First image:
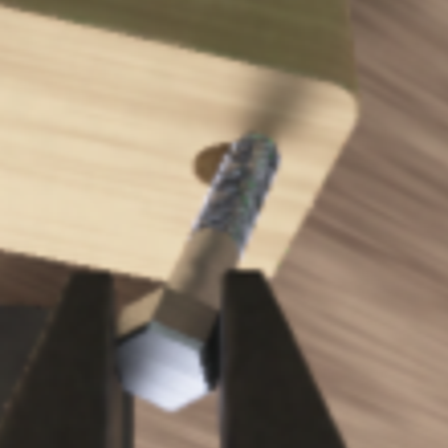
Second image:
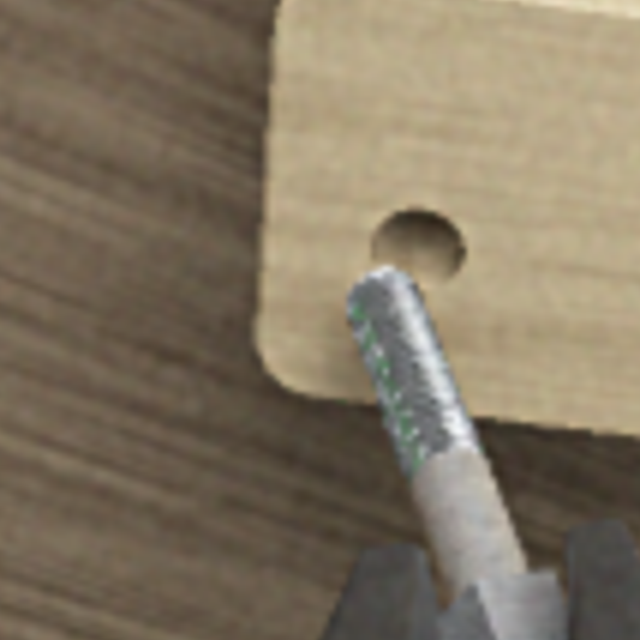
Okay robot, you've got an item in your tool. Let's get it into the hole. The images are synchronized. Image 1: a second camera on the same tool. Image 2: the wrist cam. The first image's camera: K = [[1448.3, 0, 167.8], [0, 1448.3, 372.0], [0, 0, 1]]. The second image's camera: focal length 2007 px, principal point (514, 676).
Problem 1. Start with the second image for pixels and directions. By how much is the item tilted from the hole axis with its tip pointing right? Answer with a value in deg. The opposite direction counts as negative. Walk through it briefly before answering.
Tip at (380, 295)
20 mm back along its center line: (468, 529)
If it were straight, that would be at (360, 500)
The difference has a component of 111.0 px right
At about 17.3 px/mm, that's 111.0 / 17.3 = 6.4 mm
Its rear end leans asin(6.4 / 20) = 19° that way, so its tip points left
Answer: -19

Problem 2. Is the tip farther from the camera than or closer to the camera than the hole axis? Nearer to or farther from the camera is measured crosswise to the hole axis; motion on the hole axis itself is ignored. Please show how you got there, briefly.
The second image: tip at (380, 295), hole at (418, 250)
The first image: tip at (256, 154), hole at (224, 166)
Let g be the gap along the axis, d the offset away from the second image's camera, and s the offset to the right in the second image
s ≈ -2.1 mm
In the second image it looks 3.0 mm out along the axis: 0.55 g + 0.83 d + 0.01 s = 3.0
In the first image it looks -0.9 mm out along the axis: 0.71 g - 0.67 d - 0.22 s = -0.9
Solving: g = 0.9 mm, d = 3.0 mm
Answer: farther

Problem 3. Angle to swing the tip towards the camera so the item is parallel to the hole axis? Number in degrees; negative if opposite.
-8

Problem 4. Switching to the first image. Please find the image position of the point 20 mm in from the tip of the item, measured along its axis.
(199, 281)

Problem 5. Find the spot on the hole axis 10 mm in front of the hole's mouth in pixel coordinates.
(227, 246)

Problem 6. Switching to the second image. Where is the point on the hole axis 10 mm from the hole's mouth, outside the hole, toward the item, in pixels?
(410, 344)

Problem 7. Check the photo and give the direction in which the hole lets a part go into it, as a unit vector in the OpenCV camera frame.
[0.01, -0.71, 0.70]

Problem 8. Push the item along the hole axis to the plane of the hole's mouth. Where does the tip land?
(381, 287)

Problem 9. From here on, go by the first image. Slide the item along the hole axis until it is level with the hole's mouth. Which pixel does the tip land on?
(255, 147)
